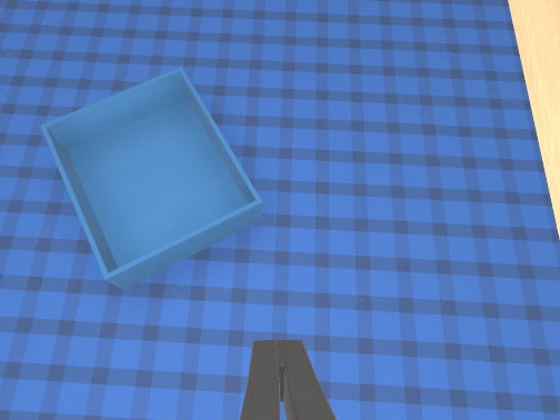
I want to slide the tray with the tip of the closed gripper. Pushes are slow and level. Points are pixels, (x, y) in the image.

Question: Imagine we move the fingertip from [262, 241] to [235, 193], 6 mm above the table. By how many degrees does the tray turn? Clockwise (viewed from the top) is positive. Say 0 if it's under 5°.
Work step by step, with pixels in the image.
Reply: In the image, it goes mostly up.
The center of mass is at [155, 177]. Projected to the push's height, it's at [157, 181].
The push's line passes right of the center of mass.
Pushing up, right of the center of mass, turns it counterclockwise.
Answer: -13
